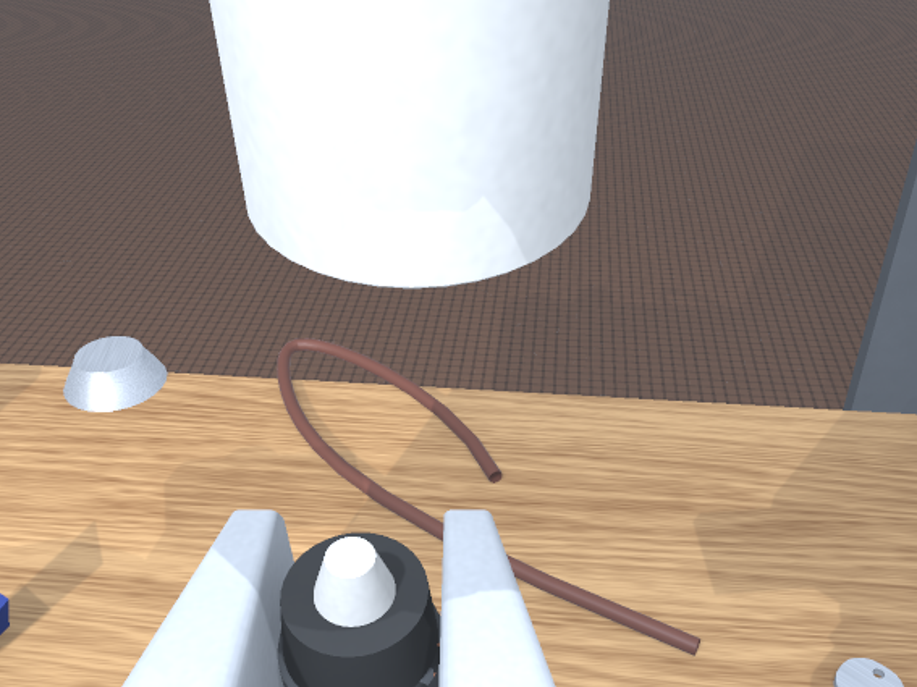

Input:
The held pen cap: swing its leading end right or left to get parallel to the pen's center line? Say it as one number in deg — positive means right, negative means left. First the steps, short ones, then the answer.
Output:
Leading end at (419, 188)
10 mm back along its center line: (411, 4)
If it were straight, that would be at (411, 4)
The difference has a component of 0.0 px right
At about 21.25 px/mm, that's 0.0 / 21.25 = 0.0 mm
Its tail end leans asin(0.0 / 10) = 0° that way
Answer: 0
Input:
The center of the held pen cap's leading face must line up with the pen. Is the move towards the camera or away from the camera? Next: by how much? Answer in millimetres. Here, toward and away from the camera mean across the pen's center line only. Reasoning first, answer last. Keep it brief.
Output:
Leading end at (419, 188), pen at (350, 557)
Gap along the axis ≈ 37.7 mm
Pushed straight on, it lands at (435, 596)
Its miss has a component of 48.3 px towards the camera
Scale that way ≈ 10.13 px/mm
Offset = 48.3 / 10.13 = 4.8 mm
Answer: Away, 4.8 mm
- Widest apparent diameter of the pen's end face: 52 px
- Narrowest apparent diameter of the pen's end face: 41 px
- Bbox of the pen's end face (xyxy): [324, 536, 375, 578]
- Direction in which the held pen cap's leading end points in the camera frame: [0.00, 0.74, 0.67]
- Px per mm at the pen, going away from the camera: 9.7
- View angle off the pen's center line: 37 degrees
